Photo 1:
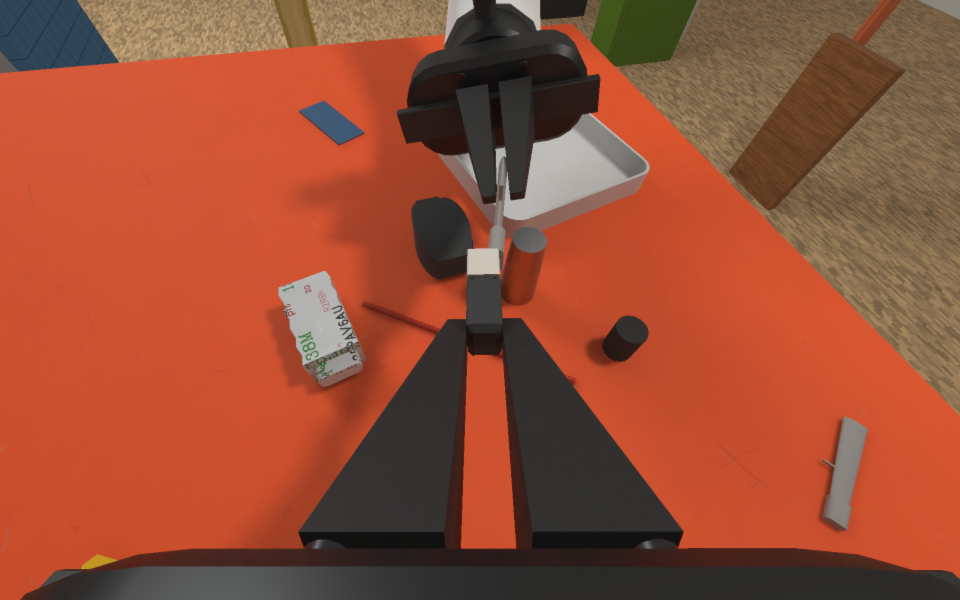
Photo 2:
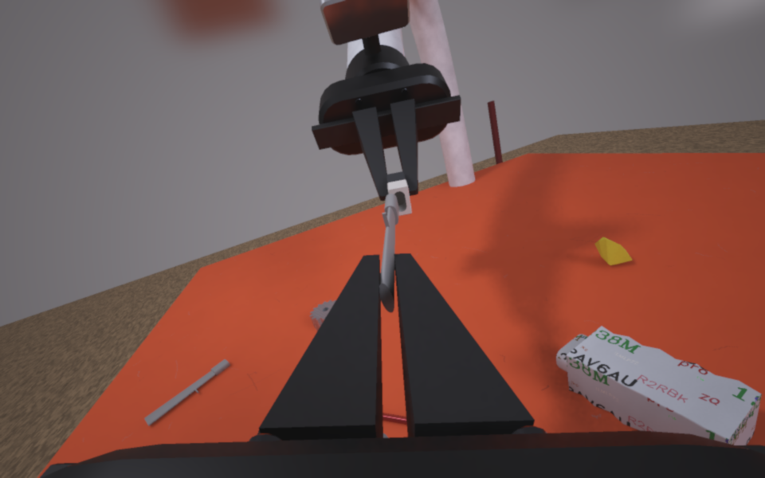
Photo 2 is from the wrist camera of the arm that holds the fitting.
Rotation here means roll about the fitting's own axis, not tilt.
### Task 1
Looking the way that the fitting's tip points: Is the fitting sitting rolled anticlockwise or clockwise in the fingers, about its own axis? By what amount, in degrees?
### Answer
Anticlockwise, 11 deg
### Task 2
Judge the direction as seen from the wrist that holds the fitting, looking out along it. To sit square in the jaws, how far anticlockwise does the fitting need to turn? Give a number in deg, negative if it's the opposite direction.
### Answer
-11
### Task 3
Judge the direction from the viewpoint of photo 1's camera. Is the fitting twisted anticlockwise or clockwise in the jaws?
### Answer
Clockwise
